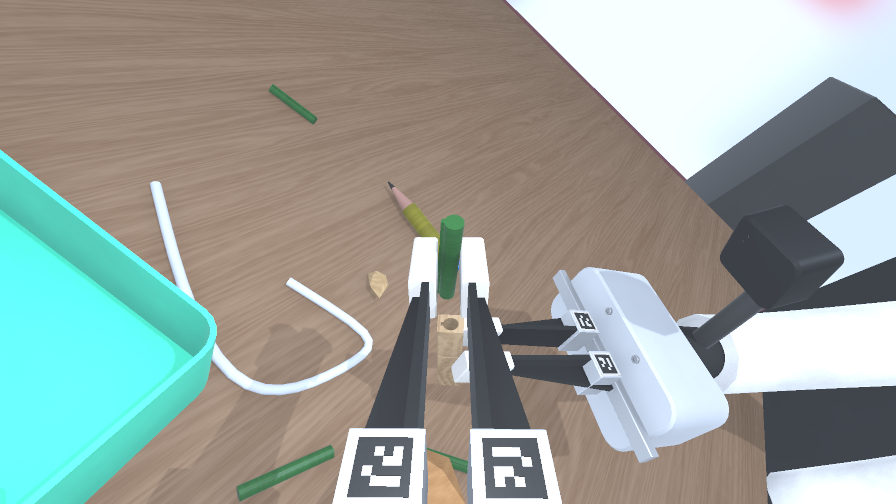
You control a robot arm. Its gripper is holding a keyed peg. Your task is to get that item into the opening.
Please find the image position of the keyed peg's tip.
[446, 292]

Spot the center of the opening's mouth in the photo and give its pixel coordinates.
[450, 323]

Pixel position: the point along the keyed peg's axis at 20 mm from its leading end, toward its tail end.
[449, 268]

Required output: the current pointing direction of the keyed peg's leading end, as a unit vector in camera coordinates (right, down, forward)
[-0.06, 0.60, 0.79]

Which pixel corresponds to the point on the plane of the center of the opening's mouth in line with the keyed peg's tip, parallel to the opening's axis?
[446, 323]

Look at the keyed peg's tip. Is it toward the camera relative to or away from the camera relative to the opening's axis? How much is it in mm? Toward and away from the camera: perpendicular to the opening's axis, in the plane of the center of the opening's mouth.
0 mm

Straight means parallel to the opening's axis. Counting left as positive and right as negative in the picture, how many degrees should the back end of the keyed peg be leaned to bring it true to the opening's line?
2.9°

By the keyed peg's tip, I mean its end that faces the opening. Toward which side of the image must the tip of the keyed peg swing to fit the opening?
Right

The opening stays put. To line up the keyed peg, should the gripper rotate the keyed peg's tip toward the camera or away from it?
Rotate the tip 9.5° toward the camera.

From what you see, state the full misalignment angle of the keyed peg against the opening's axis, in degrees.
9.9 deg
